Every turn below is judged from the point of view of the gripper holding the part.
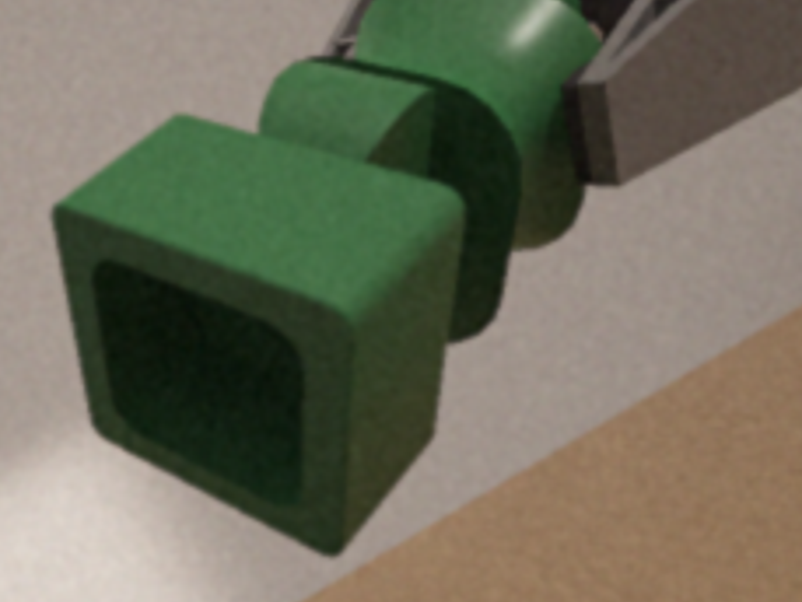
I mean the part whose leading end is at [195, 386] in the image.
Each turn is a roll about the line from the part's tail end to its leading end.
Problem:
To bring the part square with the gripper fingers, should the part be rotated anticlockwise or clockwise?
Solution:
clockwise
